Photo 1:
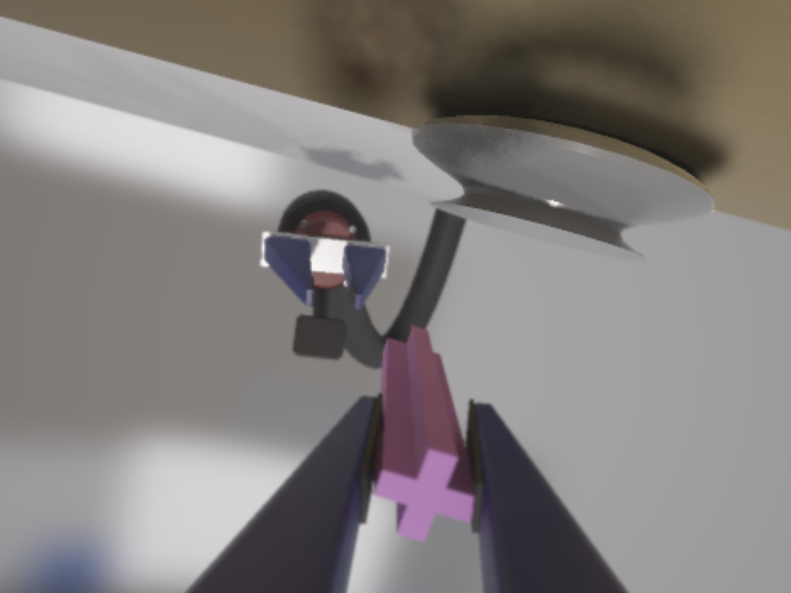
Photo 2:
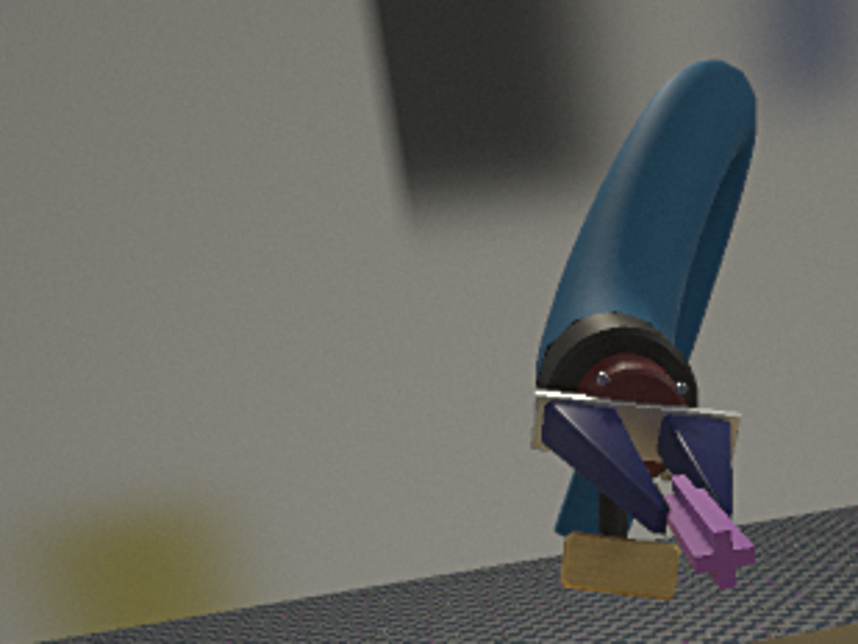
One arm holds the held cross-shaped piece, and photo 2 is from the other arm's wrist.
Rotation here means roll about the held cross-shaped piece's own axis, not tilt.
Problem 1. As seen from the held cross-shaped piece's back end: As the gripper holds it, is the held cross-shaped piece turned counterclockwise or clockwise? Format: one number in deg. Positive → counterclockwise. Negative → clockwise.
-16.1
